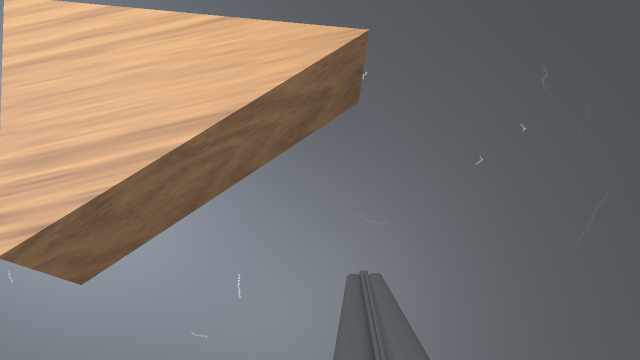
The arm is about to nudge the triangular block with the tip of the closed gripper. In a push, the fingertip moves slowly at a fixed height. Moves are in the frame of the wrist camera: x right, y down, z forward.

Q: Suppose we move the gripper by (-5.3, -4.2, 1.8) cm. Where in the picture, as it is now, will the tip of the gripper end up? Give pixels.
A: (163, 124)

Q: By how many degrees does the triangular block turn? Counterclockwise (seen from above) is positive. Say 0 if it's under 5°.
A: 0
